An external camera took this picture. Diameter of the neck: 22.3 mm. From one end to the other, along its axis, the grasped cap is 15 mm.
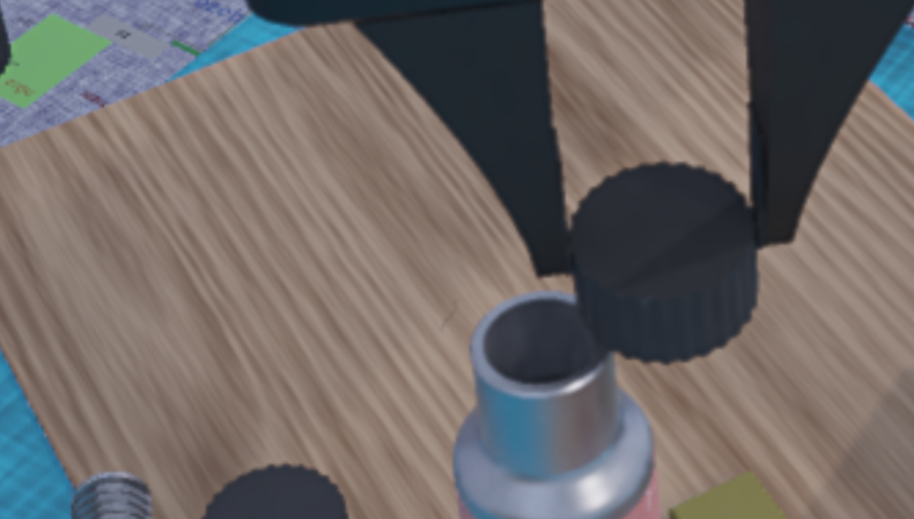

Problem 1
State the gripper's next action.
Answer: Tilt the grasped cap's upper end 3 deg further from the camera, pivoting on its leading end. Shift the grasped cap 20.2 mm to the left and 6.7 mm nearer to the camera. Then push it straight on.
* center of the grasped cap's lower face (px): (667, 292)
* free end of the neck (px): (541, 340)
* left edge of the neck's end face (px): (472, 347)
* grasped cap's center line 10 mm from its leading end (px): (663, 249)
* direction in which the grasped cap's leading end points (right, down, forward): [0.04, 0.78, 0.63]
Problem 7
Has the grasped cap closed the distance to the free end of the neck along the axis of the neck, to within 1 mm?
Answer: yes
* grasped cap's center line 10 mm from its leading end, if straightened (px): (664, 246)
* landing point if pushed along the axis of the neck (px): (667, 296)
